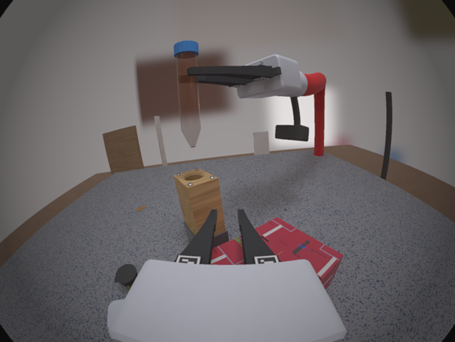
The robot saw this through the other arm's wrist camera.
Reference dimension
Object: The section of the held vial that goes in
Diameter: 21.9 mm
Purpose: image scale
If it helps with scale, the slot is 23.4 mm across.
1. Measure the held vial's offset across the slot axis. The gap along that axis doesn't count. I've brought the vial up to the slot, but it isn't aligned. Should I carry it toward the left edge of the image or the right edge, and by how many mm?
The left edge, 4.7 mm

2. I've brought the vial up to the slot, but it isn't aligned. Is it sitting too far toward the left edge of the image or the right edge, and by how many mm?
The right edge, 4.7 mm

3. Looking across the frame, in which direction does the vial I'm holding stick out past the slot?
To the right.

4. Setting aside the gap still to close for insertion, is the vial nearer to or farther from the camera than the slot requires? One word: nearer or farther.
nearer

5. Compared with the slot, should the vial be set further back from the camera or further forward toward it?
Further back

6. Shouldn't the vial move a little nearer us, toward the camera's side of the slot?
No

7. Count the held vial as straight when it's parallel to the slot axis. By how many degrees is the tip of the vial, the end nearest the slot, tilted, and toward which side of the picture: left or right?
2° to the left

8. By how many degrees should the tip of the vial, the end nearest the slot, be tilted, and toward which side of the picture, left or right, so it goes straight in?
2° to the right

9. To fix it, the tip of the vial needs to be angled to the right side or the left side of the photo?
It needs to be angled to the right side.
